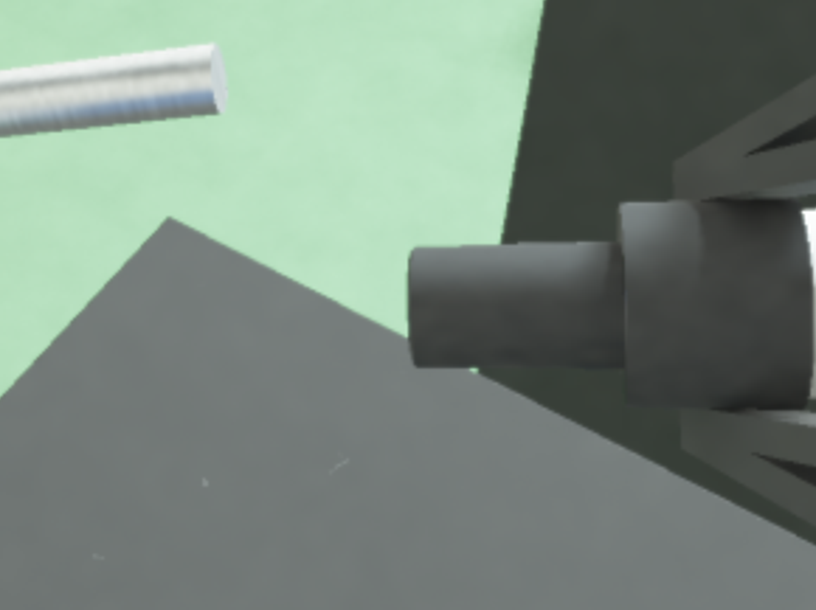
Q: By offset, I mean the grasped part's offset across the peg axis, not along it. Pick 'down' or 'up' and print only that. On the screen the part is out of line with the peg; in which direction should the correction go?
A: up
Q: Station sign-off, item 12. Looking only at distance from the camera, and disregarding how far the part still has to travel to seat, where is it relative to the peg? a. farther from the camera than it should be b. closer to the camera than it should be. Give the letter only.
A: a
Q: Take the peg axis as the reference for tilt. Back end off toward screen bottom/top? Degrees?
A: Toward screen bottom, 3°
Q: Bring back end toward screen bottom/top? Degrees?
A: Toward screen top, 3°
